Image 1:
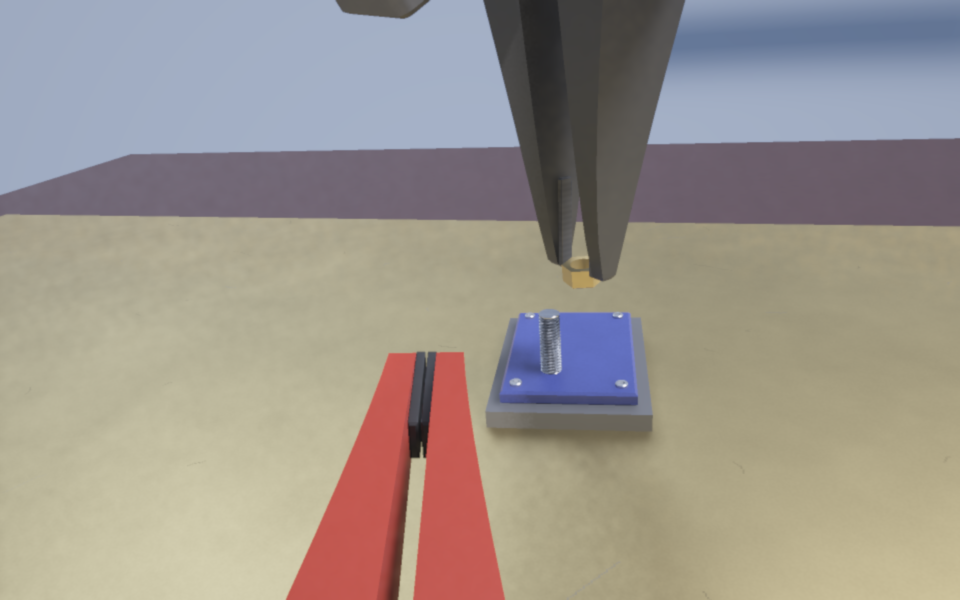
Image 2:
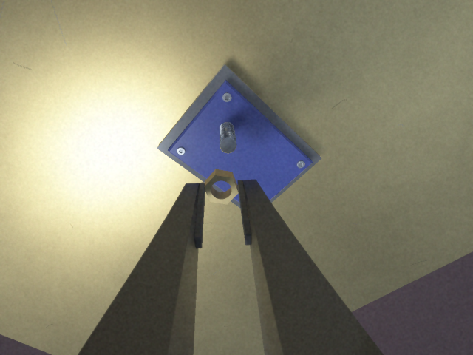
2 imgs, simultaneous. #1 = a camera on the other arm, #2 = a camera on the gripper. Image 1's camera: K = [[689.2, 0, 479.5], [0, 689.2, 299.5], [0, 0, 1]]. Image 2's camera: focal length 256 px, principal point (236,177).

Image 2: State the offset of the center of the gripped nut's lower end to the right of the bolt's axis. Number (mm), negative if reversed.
-3.7

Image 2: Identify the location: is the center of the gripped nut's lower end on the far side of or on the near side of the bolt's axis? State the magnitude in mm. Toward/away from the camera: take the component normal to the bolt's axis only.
13.7 mm to the far side

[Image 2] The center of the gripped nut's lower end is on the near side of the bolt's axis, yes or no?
No

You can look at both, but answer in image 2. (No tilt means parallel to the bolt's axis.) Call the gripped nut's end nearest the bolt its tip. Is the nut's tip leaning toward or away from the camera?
It's leaning away from the camera.
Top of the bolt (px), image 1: (548,313)
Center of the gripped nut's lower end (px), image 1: (583,280)
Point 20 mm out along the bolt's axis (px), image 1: (546,262)
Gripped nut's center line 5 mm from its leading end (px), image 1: (582,268)
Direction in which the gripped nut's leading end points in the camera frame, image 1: [0.13, 0.88, 0.46]
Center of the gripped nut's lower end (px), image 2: (221,183)
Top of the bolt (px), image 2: (228,145)
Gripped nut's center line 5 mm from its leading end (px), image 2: (221,188)
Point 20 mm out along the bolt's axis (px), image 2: (229,165)
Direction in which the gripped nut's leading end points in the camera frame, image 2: [-0.03, -0.42, 0.91]
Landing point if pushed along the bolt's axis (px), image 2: (221,172)
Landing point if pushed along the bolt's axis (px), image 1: (583,305)
